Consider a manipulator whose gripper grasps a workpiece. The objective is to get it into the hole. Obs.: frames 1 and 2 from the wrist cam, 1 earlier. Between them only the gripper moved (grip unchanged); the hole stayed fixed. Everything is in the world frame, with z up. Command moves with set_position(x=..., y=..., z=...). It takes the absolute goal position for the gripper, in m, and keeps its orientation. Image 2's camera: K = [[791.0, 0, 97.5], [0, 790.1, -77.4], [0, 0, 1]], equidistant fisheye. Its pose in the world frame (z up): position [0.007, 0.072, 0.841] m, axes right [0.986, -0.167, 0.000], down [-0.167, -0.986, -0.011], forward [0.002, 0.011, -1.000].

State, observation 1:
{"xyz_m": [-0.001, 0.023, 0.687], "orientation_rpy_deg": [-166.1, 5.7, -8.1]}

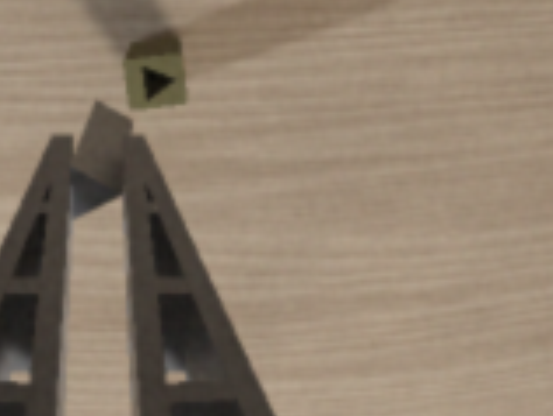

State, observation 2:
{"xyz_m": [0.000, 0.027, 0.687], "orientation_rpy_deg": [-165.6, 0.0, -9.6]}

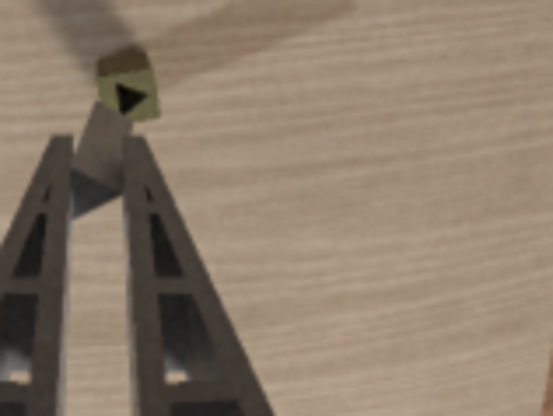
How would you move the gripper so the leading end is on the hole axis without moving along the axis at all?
set_position(x=0.006, y=0.024, z=0.687)
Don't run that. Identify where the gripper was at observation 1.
[-0.001, 0.023, 0.687]
